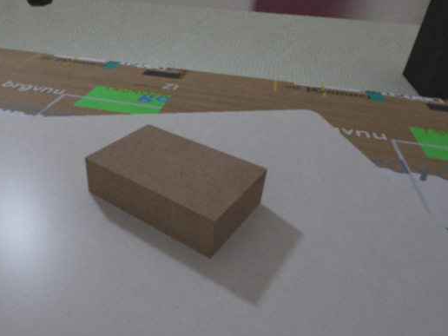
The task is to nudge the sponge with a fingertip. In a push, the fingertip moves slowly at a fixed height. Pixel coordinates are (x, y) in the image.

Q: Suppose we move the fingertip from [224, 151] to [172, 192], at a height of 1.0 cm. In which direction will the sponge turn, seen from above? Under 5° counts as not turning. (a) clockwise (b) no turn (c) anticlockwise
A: a
